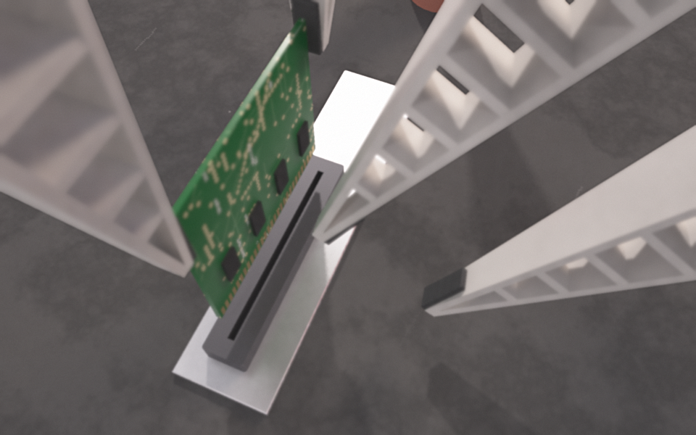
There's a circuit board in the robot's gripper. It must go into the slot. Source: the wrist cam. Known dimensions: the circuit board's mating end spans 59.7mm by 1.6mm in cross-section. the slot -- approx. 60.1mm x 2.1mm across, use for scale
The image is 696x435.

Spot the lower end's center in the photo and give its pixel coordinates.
(270, 226)
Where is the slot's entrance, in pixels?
(279, 248)
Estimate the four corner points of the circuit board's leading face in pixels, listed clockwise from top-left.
(310, 149), (315, 151), (223, 315), (218, 313)
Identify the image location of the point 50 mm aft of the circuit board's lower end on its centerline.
(242, 111)
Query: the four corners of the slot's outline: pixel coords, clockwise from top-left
(317, 171), (323, 173), (234, 339), (228, 336)
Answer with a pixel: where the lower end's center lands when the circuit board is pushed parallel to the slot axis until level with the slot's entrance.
(274, 240)
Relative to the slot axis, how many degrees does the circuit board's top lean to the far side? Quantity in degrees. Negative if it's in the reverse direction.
0
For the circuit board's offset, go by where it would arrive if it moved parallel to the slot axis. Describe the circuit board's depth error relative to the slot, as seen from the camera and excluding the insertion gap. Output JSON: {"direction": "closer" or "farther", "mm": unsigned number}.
{"direction": "farther", "mm": 3.1}
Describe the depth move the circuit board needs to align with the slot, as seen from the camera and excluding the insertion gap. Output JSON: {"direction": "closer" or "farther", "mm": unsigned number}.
{"direction": "closer", "mm": 3.1}
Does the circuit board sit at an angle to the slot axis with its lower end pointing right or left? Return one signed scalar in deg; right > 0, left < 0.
0
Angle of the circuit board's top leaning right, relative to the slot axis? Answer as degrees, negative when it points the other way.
0
